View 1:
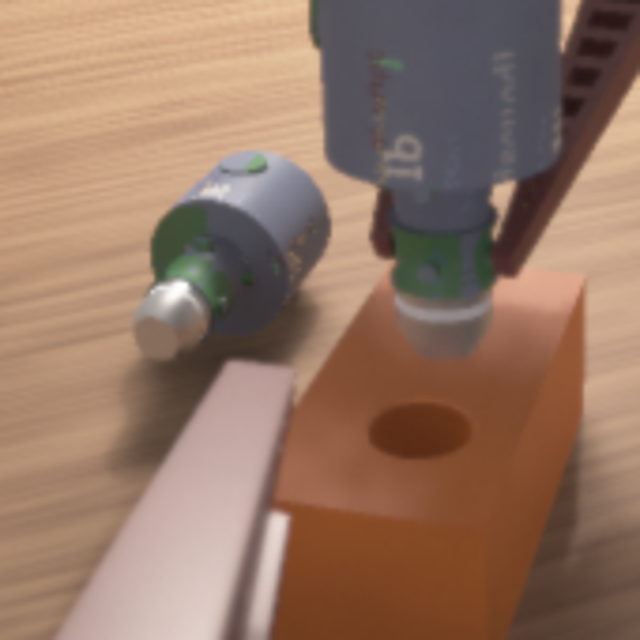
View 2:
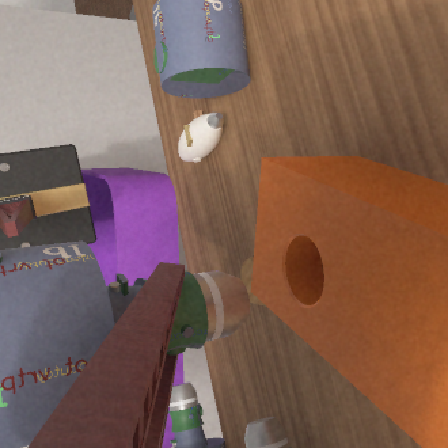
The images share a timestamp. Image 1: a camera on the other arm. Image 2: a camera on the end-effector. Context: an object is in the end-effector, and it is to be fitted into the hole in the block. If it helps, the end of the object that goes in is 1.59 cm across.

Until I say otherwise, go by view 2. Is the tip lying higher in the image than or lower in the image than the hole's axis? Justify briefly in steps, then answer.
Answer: Tip at [238, 299], hole at [301, 270]
Gap along the axis ≈ 17.6 mm
Pushed straight in, it lands at [298, 289]
Its miss has a component of 17.6 px down in the image
Scale that way ≈ 3.88 px/mm
Offset = 17.6 / 3.88 = 4.5 mm
=> Lower

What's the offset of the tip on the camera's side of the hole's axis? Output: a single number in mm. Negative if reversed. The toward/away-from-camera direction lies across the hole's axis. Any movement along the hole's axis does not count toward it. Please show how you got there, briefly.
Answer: View 2: tip at [238, 299], hole at [301, 270]
View 1: tip at [445, 344], hole at [420, 427]
Let g be the gap along the axis, d the offset away from view 2's camera, and s the offset downward in view 2
s ≈ 4.5 mm
In view 2 it looks 16.3 mm out along the axis: 0.84 g + 0.54 d - 0.01 s = 16.3
In view 1 it looks 13.5 mm out along the axis: 0.83 g - 0.54 d + 0.1 s = 13.5
Solving: g = 17.6 mm, d = 2.9 mm
=> -2.9
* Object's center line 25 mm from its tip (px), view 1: [442, 204]
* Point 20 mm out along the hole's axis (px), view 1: [414, 327]
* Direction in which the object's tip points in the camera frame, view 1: [-0.01, 0.91, 0.42]
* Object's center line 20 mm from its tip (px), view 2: [159, 315]
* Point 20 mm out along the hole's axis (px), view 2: [231, 281]
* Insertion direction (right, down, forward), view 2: [0.86, -0.10, 0.49]
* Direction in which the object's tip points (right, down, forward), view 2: [0.84, -0.12, 0.54]
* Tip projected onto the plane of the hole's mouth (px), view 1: [449, 432]
